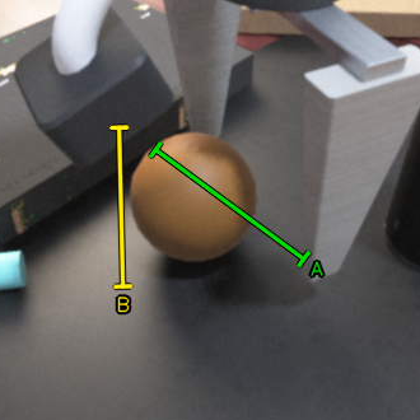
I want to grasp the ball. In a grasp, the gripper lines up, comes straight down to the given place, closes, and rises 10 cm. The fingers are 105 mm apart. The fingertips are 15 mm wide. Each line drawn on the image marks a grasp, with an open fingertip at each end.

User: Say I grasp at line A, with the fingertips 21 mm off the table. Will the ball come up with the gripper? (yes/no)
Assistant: yes
